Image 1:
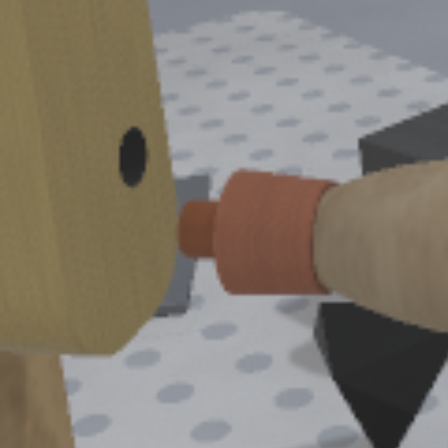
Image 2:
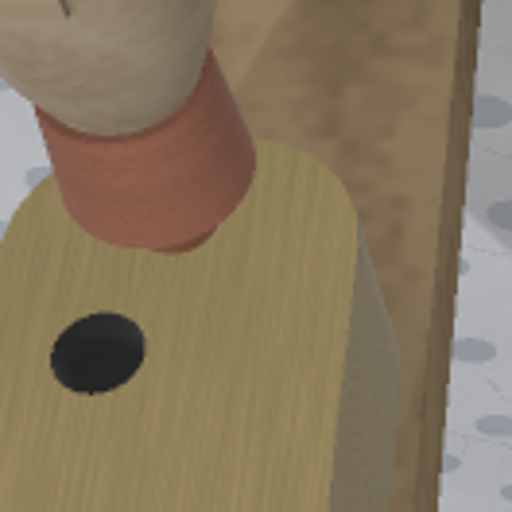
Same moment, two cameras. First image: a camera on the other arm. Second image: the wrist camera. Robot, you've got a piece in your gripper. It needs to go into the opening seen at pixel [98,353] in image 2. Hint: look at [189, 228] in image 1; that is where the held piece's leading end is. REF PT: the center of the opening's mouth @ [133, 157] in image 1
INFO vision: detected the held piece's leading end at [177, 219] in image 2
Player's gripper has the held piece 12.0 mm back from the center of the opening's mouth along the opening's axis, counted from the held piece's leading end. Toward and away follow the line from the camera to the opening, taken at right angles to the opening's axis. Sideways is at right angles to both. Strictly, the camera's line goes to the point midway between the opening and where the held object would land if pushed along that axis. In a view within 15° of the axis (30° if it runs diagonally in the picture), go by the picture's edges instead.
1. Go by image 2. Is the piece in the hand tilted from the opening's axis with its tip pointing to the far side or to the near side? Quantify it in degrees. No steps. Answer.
near side, 1°
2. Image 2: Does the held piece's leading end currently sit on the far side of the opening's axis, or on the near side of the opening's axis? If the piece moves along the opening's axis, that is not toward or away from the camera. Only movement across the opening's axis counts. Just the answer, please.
far side
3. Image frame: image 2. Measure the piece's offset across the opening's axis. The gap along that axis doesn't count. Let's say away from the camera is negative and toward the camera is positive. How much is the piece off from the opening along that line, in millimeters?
-1 mm
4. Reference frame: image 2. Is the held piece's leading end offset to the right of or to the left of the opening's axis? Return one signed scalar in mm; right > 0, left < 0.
11
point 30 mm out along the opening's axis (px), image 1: [332, 159]
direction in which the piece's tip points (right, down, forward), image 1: [-0.94, 0.03, 0.35]
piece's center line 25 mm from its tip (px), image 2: [105, 31]
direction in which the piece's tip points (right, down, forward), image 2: [0.00, 0.56, 0.83]
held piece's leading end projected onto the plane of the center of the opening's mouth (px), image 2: [209, 292]
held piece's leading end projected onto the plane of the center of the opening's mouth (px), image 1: [109, 226]
